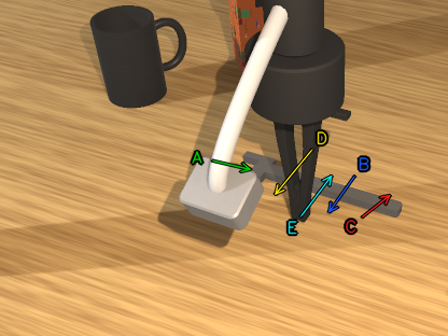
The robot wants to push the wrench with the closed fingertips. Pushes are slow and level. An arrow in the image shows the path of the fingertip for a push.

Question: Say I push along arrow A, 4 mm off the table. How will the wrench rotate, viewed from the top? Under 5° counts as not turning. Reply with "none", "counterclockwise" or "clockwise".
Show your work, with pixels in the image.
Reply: The push goes from (212, 160) to (250, 169).
In the image, it goes mostly right.
The center of mass is at (309, 183).
The push's line passes through the center of mass.
Pushing right, through the center of mass, slides it with almost no turn.
Answer: none
